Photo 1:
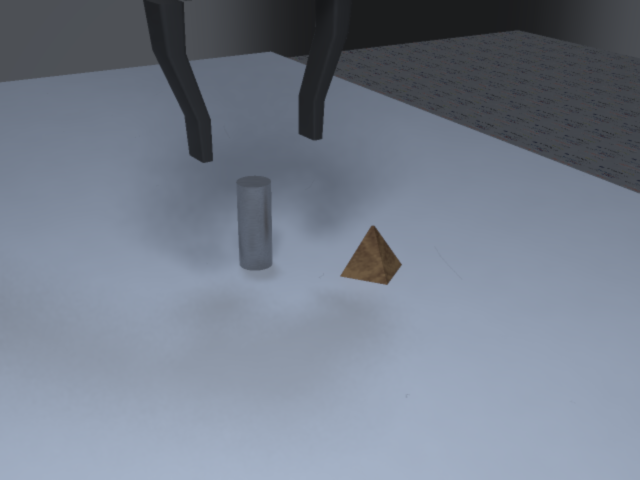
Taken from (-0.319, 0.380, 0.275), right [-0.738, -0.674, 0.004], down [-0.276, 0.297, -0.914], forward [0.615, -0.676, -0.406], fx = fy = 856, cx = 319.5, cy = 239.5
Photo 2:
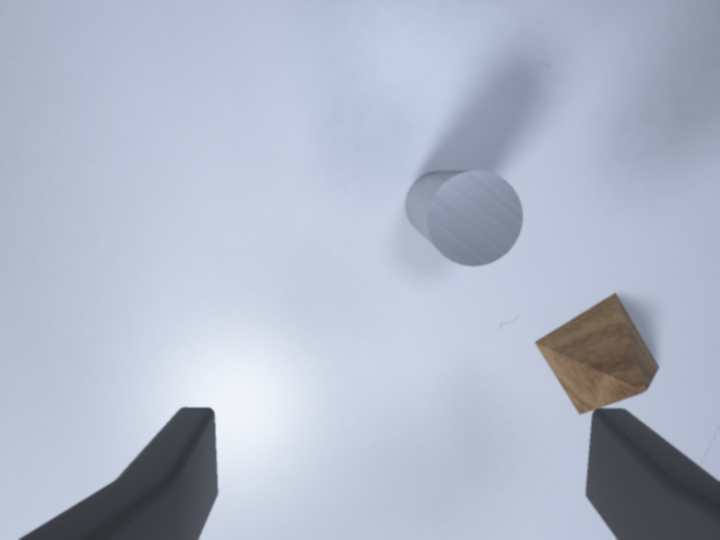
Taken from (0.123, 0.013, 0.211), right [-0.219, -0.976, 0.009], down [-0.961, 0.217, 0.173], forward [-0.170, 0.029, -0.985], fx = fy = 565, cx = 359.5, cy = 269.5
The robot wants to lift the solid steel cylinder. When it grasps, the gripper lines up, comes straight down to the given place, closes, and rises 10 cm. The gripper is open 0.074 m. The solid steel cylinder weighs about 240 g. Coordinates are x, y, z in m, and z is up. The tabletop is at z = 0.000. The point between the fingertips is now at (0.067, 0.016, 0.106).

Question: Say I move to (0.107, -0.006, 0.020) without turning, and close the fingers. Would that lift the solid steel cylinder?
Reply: Yes

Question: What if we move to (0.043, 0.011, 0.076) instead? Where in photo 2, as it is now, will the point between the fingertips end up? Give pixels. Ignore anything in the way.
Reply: (432, 475)

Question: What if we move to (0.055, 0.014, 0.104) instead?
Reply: (423, 496)
